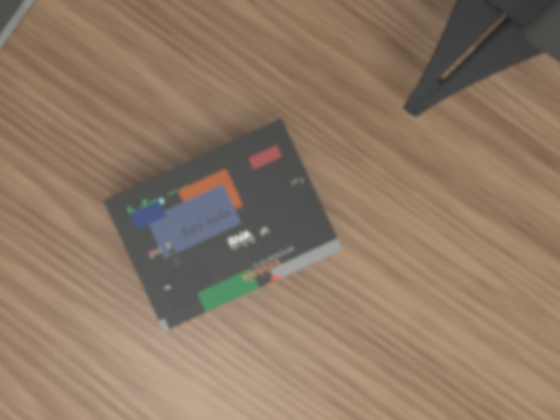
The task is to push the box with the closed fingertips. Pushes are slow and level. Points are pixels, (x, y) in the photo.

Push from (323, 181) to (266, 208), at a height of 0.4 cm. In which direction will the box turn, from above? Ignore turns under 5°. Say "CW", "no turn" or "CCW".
no turn
